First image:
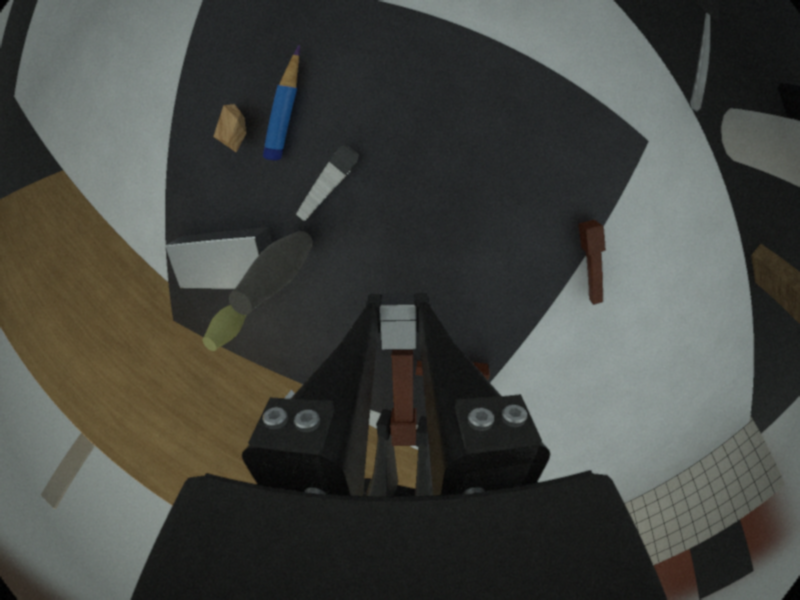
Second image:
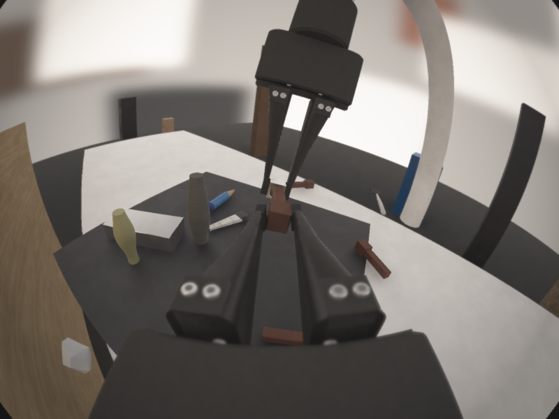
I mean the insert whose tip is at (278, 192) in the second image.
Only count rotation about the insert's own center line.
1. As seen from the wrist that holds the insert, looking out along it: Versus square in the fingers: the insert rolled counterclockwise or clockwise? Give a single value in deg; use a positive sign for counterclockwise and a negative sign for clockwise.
-14
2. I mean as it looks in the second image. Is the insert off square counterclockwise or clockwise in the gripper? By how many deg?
14° clockwise
